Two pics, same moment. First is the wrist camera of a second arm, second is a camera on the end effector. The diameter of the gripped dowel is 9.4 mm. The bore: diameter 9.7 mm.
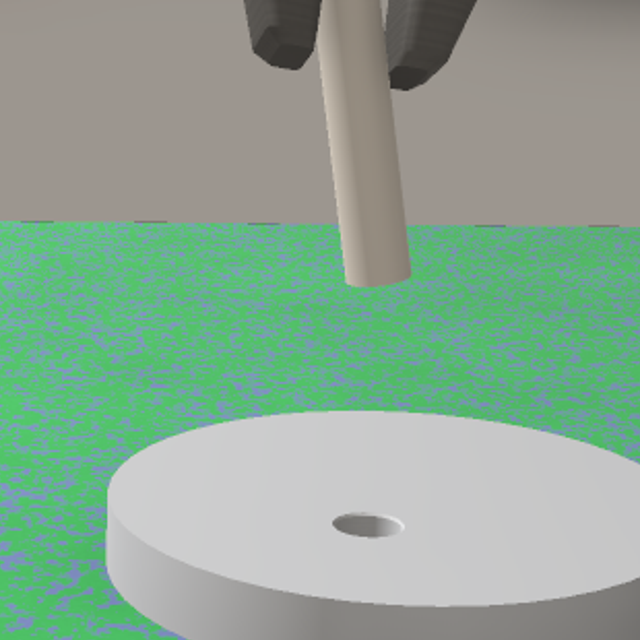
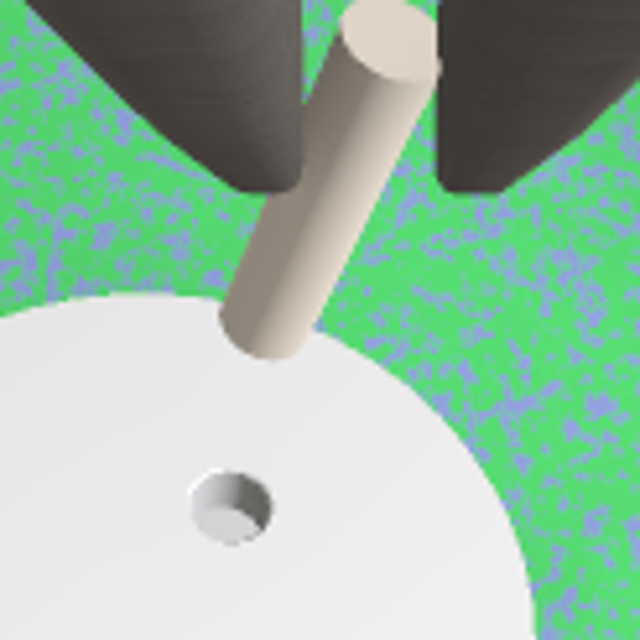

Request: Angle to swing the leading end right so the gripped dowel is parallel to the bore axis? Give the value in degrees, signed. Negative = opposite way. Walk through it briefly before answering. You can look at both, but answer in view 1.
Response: Leading end at (378, 278)
30 mm back along its center line: (354, 69)
If it were straight, that would be at (388, 67)
The difference has a component of 33.6 px left
At about 7.17 px/mm, that's 33.6 / 7.17 = 4.7 mm
Its tail end leans asin(4.7 / 30) = 9° that way, so its leading end points right
Answer: -9

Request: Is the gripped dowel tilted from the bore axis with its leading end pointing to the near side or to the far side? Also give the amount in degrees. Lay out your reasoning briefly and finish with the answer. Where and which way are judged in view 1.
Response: If it were straight, the gripped dowel would be seen about 78° from end-on
It's seen about 76° from end-on
Its tail end leans 78 - 76 = 2° to the near side, so its leading end points to the far side
Answer: 2 degrees to the far side
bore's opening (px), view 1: (368, 524)
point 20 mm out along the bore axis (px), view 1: (374, 390)
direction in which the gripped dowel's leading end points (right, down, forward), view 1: [0.12, 0.98, 0.17]
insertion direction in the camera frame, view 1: [-0.04, 0.99, 0.13]
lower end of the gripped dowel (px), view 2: (264, 322)
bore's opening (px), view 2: (230, 504)
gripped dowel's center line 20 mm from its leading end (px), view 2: (321, 198)
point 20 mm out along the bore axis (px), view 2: (245, 415)
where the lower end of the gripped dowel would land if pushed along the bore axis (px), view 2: (232, 500)
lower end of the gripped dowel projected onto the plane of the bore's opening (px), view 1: (367, 526)
